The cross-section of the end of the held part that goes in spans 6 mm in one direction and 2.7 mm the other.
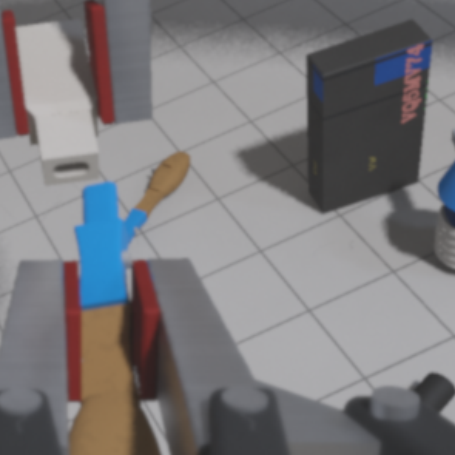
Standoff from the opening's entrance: 7.6 mm

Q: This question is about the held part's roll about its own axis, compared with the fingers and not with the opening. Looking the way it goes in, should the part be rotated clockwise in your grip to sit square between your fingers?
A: Yes

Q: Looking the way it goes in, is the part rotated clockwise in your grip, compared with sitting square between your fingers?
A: No
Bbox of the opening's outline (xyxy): [52, 161, 89, 177]

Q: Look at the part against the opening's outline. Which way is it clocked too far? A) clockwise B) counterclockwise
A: B

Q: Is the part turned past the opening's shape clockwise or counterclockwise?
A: counterclockwise

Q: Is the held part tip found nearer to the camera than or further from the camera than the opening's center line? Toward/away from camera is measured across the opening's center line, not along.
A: Nearer

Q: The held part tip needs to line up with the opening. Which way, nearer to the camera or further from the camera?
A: Further
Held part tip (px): (99, 188)

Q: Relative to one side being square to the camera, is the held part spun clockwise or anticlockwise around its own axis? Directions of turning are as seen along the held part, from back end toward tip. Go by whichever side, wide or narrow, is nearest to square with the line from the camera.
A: Anticlockwise

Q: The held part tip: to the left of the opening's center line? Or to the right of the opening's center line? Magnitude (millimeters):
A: Right, 4.1 mm
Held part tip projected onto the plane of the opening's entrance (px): (93, 157)
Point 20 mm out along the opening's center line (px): (86, 256)

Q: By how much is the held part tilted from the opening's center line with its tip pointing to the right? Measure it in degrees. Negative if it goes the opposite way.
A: +6
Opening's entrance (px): (71, 169)
